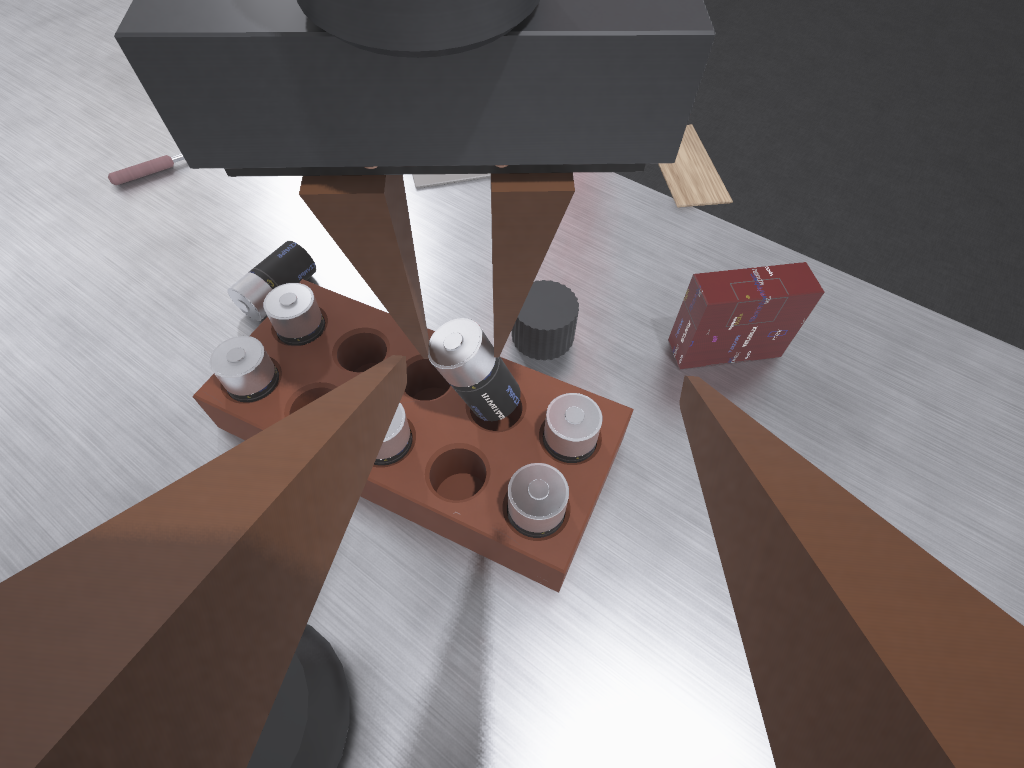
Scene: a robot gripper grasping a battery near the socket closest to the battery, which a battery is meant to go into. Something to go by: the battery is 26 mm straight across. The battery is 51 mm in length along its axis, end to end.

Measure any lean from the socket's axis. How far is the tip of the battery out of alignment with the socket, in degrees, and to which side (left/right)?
20.2 degrees, right

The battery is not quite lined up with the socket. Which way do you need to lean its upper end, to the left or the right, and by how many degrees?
To the right, 20.2°

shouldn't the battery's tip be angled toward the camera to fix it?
yes
